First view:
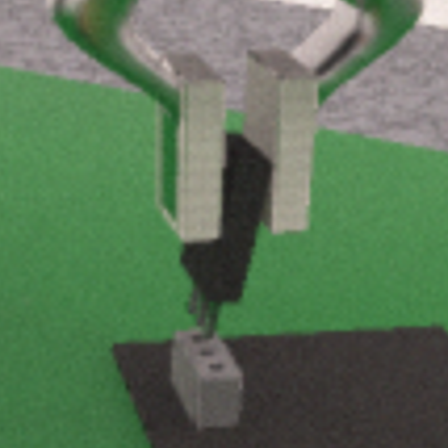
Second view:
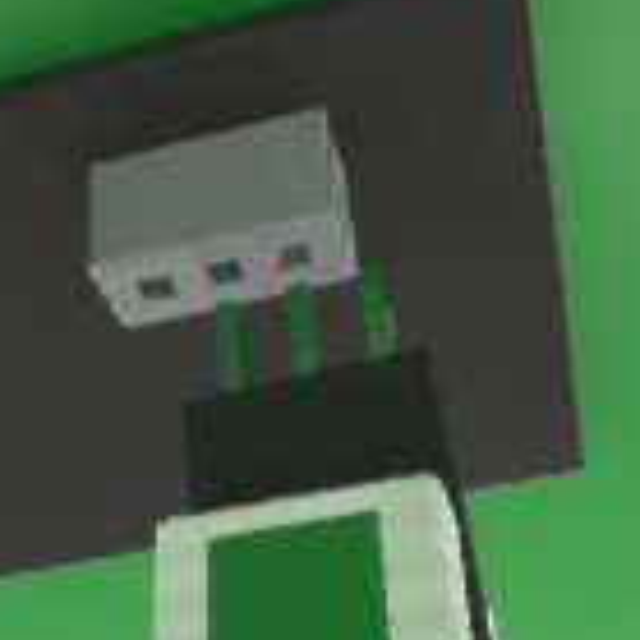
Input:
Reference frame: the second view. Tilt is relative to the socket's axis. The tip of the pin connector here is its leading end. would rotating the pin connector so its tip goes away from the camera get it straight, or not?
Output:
yes
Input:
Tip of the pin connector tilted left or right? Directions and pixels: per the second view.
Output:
Left
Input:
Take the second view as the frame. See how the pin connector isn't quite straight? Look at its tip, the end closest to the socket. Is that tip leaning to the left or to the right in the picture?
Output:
Left
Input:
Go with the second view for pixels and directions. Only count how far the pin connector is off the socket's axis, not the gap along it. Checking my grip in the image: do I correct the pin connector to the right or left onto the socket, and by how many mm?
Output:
Left, 5.0 mm
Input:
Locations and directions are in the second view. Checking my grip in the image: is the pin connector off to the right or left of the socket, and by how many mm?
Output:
Right, 5.0 mm
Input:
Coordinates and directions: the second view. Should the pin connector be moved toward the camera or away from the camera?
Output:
away from the camera
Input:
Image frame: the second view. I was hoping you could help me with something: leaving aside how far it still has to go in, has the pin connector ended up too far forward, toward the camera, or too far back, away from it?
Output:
forward
